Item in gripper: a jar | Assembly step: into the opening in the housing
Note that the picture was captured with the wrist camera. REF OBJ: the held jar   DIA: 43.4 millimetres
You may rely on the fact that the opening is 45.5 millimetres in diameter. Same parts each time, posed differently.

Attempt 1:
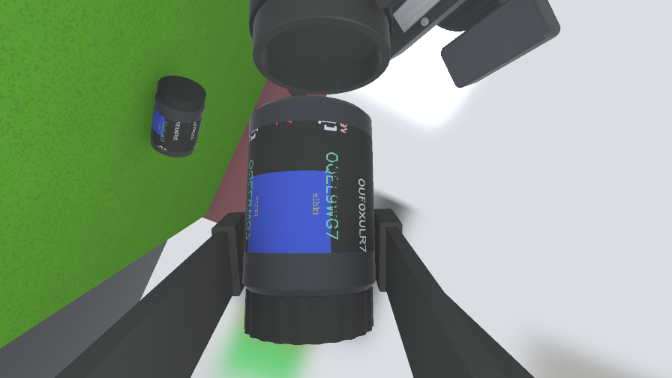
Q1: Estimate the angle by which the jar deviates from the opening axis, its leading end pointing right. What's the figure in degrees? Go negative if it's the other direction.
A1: 1

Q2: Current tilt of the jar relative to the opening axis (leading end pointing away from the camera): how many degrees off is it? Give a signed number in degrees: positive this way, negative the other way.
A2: -1

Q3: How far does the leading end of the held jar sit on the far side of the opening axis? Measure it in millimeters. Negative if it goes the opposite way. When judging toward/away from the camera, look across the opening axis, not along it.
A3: -2.7

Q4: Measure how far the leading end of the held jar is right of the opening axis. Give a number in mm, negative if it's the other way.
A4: -4.3

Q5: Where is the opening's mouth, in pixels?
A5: [322, 63]

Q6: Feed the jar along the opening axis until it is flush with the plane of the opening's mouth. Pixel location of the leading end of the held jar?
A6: [310, 59]

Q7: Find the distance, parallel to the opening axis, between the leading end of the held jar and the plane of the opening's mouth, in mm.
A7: 23.8 mm

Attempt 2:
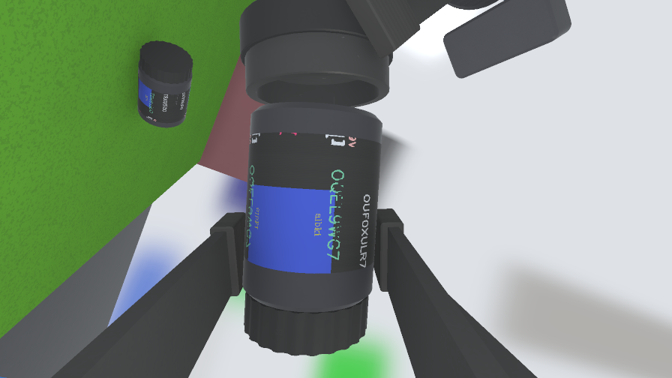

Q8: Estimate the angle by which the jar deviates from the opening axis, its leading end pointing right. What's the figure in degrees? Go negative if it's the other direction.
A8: 5

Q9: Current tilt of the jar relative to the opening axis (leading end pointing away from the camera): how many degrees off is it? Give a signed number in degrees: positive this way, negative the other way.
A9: -1

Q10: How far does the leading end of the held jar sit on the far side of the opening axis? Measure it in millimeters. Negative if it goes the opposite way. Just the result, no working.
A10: -12.1

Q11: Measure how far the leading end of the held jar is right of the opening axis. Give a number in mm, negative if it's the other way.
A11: -0.4

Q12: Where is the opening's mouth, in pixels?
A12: [318, 95]

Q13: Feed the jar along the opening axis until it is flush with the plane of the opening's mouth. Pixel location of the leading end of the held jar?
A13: [317, 86]

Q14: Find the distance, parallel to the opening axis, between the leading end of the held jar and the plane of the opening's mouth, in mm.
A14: 9.8 mm

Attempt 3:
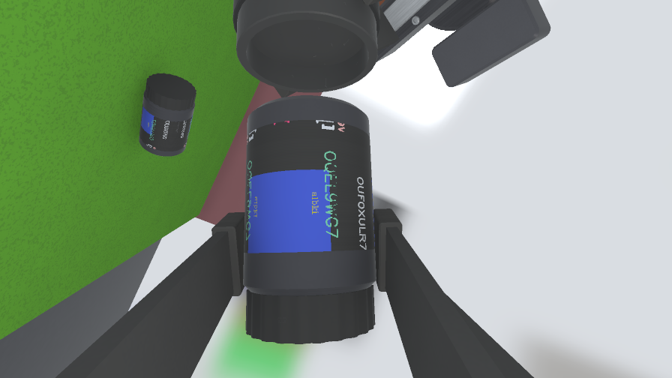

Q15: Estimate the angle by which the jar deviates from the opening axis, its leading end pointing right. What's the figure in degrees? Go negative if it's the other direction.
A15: 0

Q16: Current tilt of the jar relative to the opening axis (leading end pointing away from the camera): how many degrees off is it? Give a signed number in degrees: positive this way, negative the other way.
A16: 0

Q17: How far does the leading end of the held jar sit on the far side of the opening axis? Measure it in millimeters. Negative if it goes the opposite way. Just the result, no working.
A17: 0.0

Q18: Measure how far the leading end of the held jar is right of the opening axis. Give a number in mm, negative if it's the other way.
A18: 0.0

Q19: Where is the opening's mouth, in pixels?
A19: [308, 61]

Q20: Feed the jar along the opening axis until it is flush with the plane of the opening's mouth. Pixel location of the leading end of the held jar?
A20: [308, 61]

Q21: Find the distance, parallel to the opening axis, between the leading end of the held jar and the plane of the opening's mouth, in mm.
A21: 23.6 mm

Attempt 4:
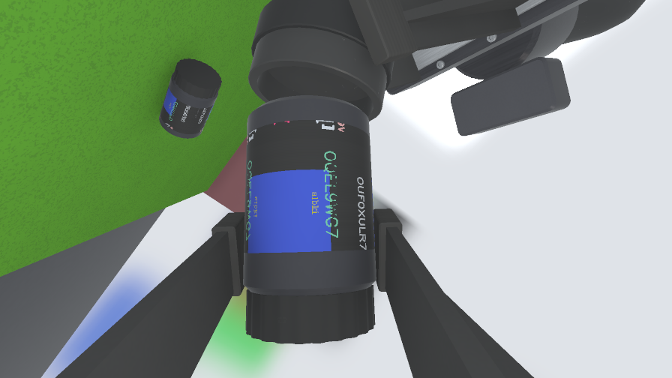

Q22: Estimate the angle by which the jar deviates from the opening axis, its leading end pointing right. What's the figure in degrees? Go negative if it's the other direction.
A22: -12

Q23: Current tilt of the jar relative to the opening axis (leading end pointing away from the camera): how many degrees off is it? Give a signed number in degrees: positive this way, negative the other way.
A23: 2

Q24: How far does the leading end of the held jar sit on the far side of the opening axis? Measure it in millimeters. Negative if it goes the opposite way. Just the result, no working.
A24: -6.3

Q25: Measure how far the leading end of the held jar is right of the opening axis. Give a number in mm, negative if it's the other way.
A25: -0.6

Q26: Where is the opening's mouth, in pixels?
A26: [315, 99]

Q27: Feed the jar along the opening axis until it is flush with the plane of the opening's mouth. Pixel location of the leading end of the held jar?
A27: [315, 91]

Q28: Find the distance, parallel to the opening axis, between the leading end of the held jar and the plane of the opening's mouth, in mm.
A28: 11.2 mm

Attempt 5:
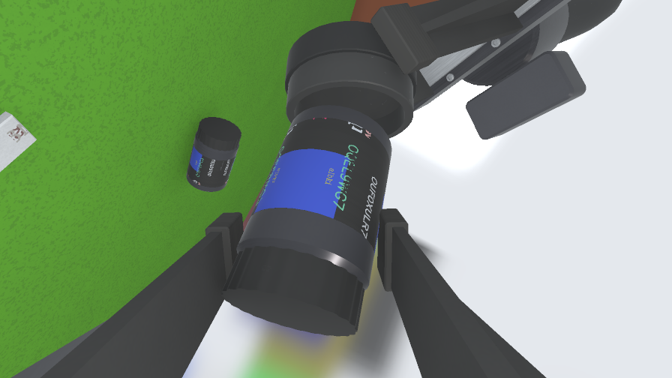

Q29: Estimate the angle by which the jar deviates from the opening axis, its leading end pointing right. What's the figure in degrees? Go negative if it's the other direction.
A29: 10

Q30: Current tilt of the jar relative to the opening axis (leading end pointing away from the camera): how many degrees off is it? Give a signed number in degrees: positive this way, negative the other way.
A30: 18

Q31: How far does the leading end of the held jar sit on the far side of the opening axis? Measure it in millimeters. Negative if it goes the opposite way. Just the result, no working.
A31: 4.2

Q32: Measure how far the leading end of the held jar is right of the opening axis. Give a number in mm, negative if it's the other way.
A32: -3.3

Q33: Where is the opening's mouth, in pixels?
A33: [349, 118]

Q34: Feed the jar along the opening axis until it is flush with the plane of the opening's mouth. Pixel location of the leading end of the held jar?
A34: [341, 123]

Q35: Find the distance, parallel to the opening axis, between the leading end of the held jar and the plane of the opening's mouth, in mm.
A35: 9.1 mm

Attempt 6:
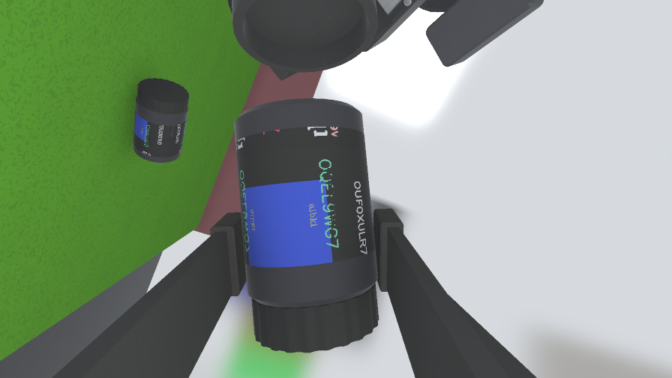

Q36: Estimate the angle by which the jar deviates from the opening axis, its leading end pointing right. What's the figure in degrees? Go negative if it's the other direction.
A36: 0

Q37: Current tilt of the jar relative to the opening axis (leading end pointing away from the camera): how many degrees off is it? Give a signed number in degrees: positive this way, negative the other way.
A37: -9

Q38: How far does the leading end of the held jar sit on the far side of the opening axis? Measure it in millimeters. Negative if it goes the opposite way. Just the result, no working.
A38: -0.2

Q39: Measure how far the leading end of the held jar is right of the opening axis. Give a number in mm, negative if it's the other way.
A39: -5.3

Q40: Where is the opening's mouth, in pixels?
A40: [307, 33]

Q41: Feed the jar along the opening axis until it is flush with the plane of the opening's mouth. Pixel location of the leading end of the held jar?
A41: [292, 34]

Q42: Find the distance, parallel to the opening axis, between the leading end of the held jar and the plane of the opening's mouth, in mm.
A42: 32.6 mm

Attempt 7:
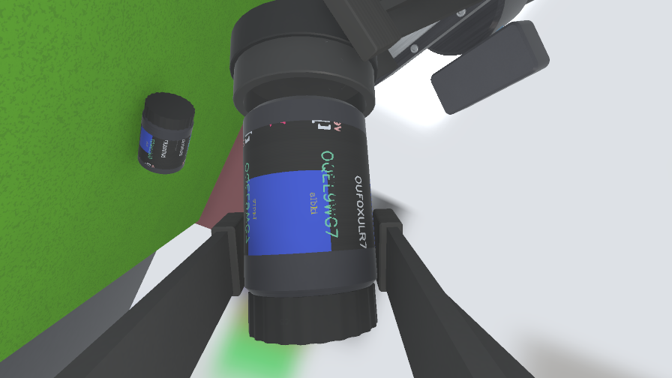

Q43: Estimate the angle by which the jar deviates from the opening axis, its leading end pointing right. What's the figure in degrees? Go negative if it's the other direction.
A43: -2

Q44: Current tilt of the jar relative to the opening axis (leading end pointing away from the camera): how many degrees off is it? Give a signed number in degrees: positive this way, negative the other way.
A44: 0

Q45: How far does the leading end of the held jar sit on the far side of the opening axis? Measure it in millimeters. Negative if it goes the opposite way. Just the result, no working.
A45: -3.1

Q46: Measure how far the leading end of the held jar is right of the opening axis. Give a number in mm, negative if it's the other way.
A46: -0.3

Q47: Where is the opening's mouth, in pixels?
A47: [305, 108]

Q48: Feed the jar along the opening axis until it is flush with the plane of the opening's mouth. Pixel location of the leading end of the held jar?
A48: [305, 104]

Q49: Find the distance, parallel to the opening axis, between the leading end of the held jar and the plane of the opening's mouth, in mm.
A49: 5.9 mm

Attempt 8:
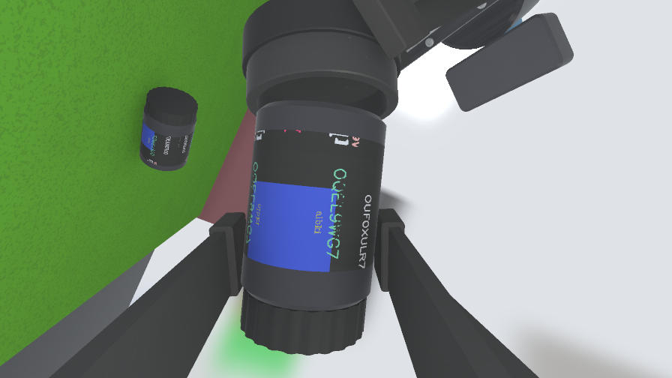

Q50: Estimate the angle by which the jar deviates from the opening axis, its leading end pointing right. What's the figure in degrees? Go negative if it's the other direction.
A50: 7

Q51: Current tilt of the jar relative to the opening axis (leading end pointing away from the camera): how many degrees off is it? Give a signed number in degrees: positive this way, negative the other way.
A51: -10

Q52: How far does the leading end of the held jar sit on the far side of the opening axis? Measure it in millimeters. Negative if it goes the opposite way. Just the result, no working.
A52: -3.3

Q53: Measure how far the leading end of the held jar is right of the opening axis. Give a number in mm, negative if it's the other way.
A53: -0.2

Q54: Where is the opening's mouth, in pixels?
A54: [323, 108]

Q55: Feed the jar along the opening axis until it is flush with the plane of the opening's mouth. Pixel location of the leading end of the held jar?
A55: [322, 104]

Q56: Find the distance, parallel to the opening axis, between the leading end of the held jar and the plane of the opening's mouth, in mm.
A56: 4.2 mm
